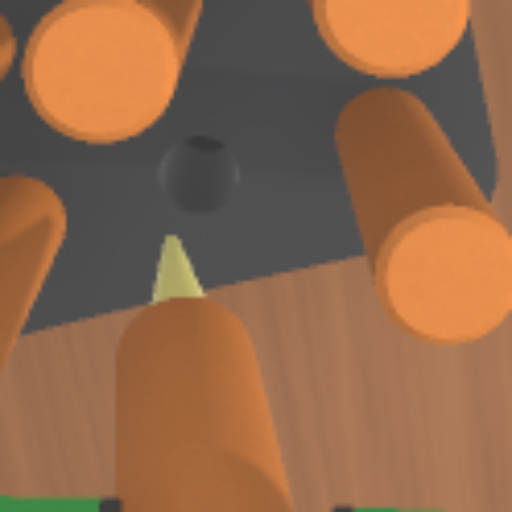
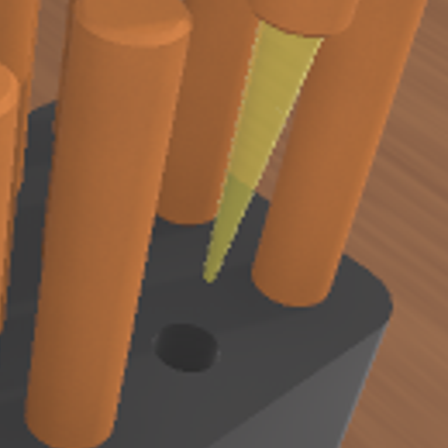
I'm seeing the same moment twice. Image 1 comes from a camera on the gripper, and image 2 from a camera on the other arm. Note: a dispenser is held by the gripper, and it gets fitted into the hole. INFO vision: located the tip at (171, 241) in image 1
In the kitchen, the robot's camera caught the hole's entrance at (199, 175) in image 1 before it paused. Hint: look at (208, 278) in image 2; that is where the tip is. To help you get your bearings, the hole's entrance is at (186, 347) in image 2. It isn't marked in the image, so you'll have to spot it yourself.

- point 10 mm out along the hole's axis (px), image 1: (196, 190)
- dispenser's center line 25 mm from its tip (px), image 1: (178, 299)
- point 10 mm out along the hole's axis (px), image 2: (197, 303)
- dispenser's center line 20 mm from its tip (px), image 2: (243, 170)
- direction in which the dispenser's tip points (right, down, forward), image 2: [-0.16, 0.75, 0.65]
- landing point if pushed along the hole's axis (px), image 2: (185, 370)
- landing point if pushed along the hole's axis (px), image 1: (178, 204)

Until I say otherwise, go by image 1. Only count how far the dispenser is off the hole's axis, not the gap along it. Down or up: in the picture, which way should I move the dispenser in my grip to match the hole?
up

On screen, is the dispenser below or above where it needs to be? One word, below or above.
below

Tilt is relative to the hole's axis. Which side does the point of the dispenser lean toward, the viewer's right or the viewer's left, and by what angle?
The viewer's left, 5°
